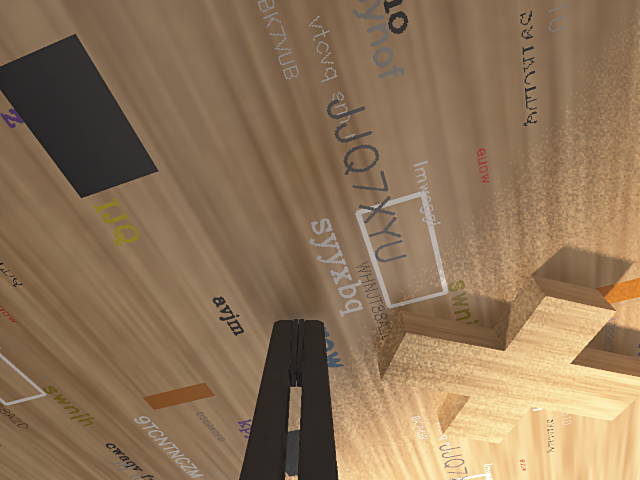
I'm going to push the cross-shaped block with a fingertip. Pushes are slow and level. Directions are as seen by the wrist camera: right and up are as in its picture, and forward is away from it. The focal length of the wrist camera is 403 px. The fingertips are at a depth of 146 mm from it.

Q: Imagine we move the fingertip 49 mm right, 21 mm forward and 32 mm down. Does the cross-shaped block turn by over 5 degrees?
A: Yes.

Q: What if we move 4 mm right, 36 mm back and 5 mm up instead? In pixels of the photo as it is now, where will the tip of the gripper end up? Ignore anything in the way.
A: (306, 335)
